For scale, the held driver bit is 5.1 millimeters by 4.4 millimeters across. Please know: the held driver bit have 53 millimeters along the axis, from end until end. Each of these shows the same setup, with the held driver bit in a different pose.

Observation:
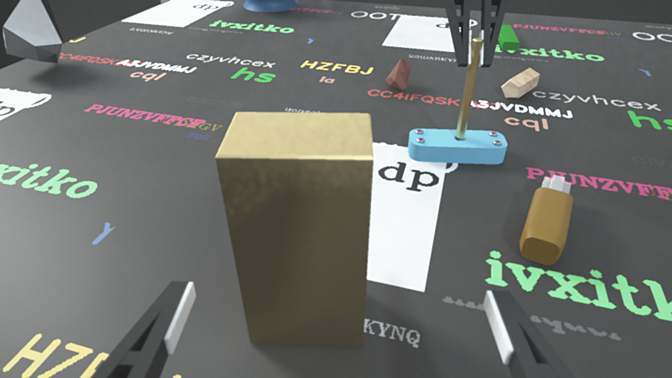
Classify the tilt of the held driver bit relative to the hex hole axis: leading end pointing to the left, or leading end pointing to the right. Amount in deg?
0 degrees

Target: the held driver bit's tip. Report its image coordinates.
[460, 136]

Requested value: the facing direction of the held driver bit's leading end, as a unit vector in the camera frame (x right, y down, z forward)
[0.00, 0.81, 0.59]

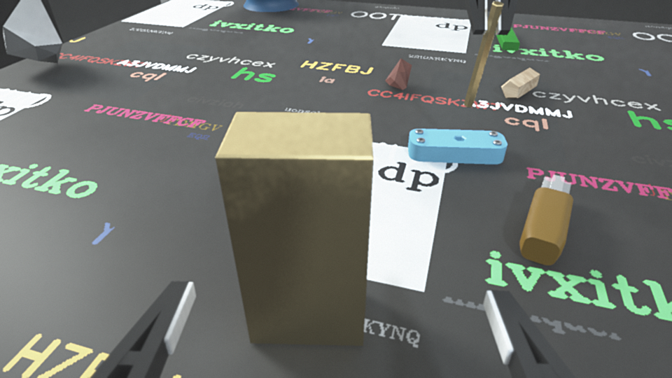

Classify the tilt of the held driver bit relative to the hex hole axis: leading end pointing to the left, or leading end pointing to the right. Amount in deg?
5 degrees left

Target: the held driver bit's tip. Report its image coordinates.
[468, 105]

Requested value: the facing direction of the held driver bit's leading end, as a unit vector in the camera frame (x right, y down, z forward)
[-0.03, 0.70, 0.72]

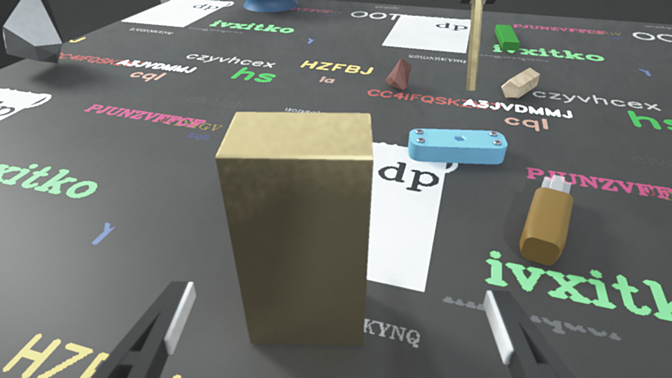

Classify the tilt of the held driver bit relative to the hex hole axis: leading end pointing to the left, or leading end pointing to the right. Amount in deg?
7 degrees right

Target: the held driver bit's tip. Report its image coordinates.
[471, 90]

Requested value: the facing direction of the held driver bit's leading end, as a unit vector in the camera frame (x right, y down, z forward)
[0.04, 0.93, 0.36]

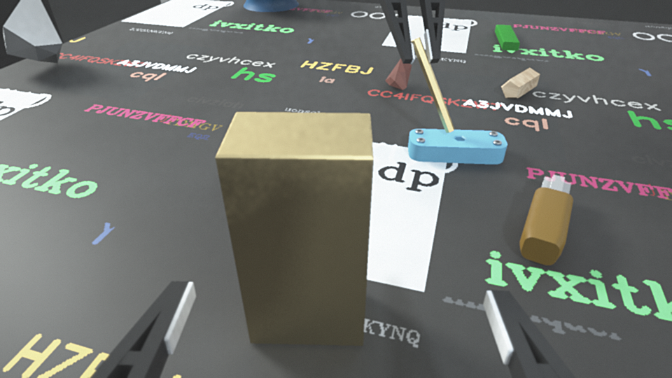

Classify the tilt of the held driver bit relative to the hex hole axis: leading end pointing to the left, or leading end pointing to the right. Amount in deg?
28 degrees right

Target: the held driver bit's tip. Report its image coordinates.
[450, 131]

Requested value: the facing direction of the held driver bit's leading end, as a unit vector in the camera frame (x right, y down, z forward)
[0.42, 0.86, 0.30]

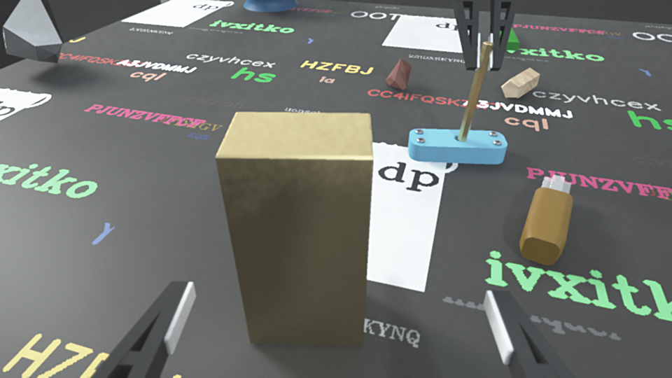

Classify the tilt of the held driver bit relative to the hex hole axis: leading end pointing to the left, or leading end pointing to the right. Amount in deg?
4 degrees left

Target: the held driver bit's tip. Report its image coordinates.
[462, 140]

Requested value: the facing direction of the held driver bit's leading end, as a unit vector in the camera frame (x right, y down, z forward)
[-0.07, 0.80, 0.59]

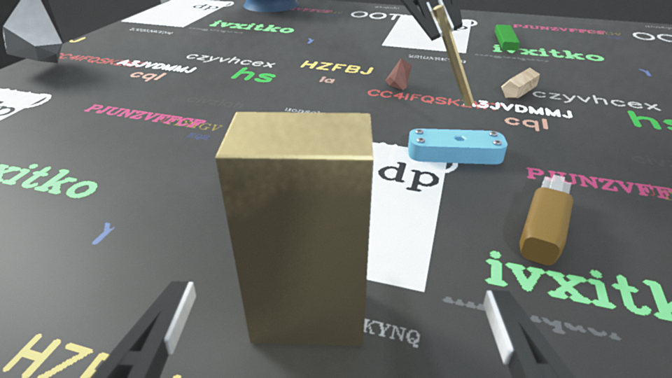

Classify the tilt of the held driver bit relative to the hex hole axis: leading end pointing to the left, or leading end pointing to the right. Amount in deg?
25 degrees right

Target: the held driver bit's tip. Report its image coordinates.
[469, 104]

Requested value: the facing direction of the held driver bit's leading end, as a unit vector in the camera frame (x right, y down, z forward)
[0.42, 0.76, 0.49]

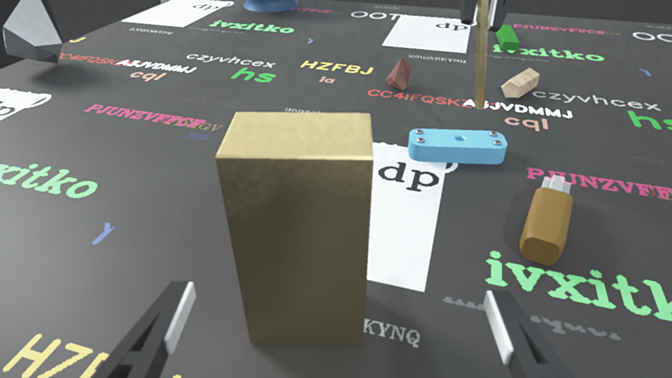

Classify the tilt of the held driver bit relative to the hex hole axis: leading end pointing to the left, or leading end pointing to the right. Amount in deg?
9 degrees right

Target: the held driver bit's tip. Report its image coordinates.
[479, 107]

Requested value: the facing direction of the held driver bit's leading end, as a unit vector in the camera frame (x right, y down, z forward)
[0.13, 0.85, 0.51]

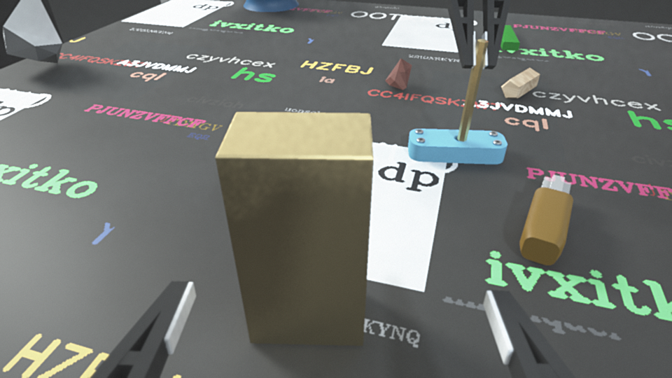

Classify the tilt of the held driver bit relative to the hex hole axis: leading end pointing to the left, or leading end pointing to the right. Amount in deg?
1 degree left

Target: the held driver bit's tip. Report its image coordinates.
[461, 140]

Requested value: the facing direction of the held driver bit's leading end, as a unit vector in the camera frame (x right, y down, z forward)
[-0.03, 0.83, 0.56]
